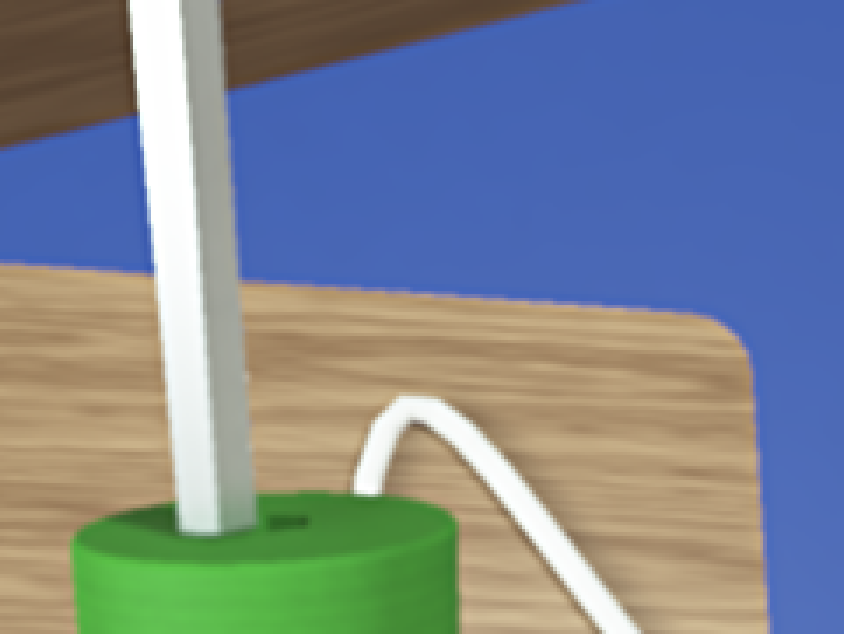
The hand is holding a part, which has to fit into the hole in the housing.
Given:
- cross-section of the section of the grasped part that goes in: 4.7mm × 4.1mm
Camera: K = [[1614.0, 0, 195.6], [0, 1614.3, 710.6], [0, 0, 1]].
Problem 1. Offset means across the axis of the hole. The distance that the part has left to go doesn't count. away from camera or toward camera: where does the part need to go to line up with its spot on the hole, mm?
away from camera, 1.9 mm
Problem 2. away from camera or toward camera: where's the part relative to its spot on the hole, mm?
toward camera, 1.9 mm
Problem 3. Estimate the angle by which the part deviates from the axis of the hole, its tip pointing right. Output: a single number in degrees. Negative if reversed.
1
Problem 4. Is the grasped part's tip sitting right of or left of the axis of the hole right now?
left
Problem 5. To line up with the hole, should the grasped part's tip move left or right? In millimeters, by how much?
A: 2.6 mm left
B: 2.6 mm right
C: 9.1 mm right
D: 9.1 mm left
B
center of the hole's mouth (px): [267, 523]
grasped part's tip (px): [219, 527]
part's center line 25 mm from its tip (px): [178, 33]
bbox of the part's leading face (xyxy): [181, 518, 257, 537]
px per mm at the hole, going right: 18.0
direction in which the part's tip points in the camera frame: [0.09, 0.94, 0.34]
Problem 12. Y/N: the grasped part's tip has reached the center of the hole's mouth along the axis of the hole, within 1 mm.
yes
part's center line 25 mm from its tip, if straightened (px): [192, 34]
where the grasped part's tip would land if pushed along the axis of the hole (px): [219, 532]
